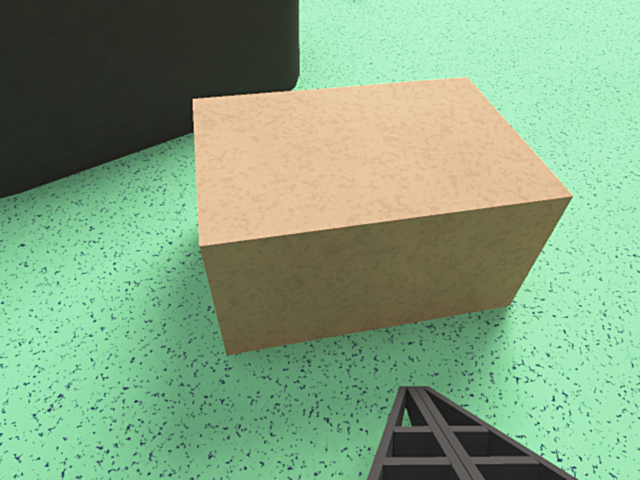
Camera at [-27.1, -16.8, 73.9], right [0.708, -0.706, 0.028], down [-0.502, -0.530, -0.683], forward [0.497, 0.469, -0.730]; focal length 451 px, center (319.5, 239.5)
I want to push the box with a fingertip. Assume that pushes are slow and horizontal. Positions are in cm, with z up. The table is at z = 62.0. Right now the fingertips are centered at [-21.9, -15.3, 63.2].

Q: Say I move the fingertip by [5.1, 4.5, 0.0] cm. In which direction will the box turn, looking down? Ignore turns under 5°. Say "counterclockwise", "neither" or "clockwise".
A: counterclockwise

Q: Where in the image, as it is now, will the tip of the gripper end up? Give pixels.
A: [397, 209]
